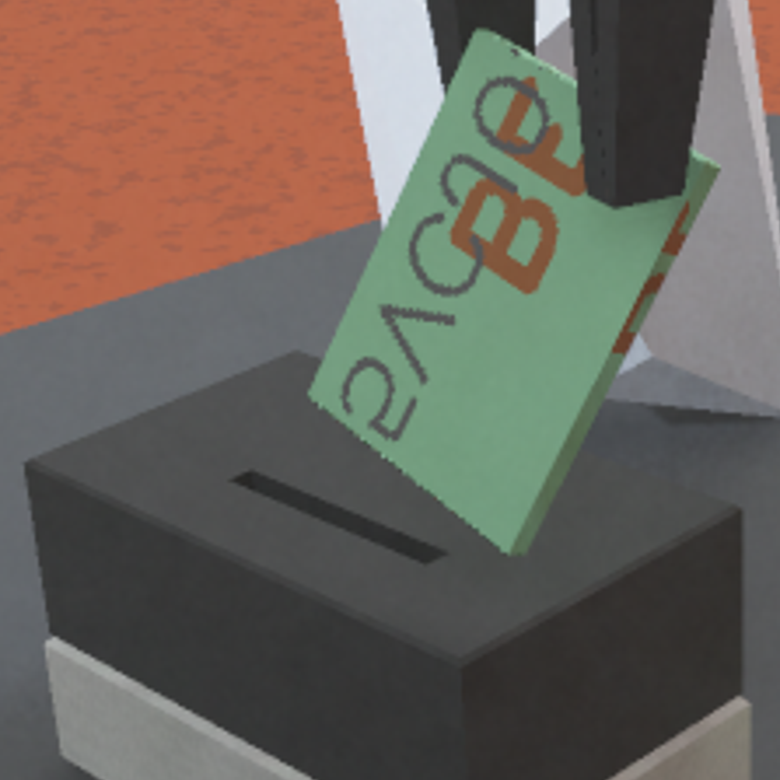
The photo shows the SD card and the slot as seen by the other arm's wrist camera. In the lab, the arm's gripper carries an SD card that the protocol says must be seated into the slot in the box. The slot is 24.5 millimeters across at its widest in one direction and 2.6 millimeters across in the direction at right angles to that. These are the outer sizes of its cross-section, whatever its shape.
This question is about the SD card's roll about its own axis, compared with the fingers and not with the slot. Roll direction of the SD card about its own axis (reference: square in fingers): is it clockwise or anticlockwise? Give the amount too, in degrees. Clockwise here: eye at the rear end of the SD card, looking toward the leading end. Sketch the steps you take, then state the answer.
Across its leading end, its midline runs from (315, 397) to (515, 556)
Square in the fingers, that would run from (356, 406) to (473, 549)
So it's rolled about 20° anticlockwise
Answer: 20° anticlockwise

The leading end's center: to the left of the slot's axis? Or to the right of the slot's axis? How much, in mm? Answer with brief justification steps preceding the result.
Leading end at (411, 473), slot at (334, 514)
Gap along the axis ≈ 8.3 mm
Pushed straight in, it lands at (418, 569)
Its miss has a component of 79.0 px to the right
Scale that way ≈ 12.4 px/mm
Offset = 79.0 / 12.4 = 6.4 mm
Answer: 6.4 mm right

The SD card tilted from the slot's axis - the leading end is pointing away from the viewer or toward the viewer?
Toward

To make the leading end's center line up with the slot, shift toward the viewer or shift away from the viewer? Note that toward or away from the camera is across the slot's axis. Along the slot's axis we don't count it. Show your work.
Leading end at (411, 473), slot at (334, 514)
Gap along the axis ≈ 8.3 mm
Pushed straight in, it lands at (418, 569)
Its miss has a component of 61.0 px toward the viewer
Scale that way ≈ 5.68 px/mm
Offset = 61.0 / 5.68 = 10.7 mm
Answer: Away

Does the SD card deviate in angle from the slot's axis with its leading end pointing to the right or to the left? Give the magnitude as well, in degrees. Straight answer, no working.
29° left

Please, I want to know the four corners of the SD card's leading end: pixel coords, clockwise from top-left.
(306, 396), (324, 398), (524, 556), (506, 556)

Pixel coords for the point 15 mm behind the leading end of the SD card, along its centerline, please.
(494, 301)

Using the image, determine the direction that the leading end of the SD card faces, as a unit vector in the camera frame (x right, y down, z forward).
[-0.42, 0.86, 0.29]
